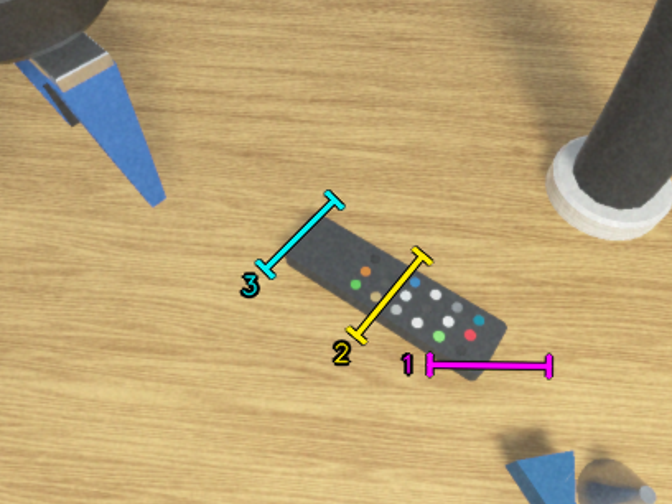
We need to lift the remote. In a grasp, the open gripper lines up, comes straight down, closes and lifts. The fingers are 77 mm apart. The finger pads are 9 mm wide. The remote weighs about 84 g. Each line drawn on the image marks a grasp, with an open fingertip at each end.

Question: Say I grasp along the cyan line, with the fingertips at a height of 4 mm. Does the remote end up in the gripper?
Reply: No.
